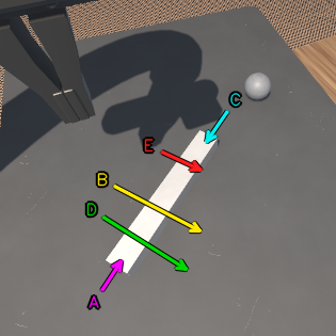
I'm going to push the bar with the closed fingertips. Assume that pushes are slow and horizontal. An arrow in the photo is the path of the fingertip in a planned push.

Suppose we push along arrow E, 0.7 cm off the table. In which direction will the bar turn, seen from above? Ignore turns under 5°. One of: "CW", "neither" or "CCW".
CW
